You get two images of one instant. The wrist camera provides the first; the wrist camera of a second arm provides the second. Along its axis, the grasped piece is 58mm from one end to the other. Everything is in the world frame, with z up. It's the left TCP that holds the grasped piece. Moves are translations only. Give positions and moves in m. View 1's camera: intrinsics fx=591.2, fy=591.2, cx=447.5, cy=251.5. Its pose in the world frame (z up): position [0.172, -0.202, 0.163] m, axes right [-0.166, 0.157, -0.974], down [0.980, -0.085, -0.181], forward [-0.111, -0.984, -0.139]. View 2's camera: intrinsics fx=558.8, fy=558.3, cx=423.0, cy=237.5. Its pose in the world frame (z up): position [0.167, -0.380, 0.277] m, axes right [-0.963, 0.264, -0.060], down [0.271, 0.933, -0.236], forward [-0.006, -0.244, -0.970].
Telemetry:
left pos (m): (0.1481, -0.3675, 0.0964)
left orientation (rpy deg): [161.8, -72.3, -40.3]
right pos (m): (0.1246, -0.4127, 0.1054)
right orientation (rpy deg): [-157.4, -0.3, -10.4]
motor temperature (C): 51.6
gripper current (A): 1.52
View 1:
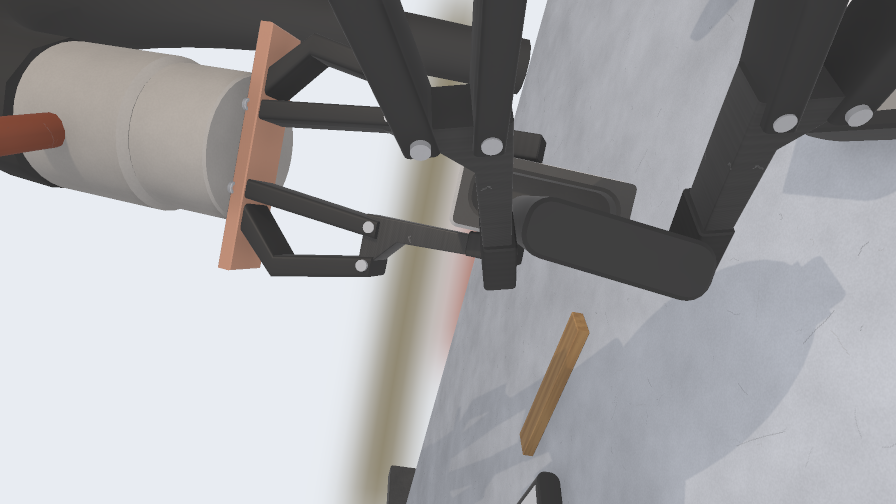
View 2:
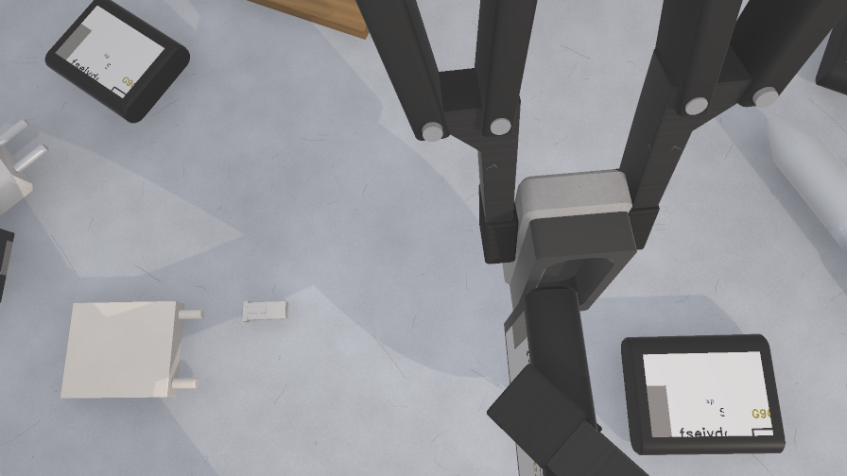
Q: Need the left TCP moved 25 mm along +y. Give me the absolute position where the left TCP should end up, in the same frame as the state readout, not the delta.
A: (0.1481, -0.3425, 0.0964)

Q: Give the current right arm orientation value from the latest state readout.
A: [-157.4, -0.3, -10.4]
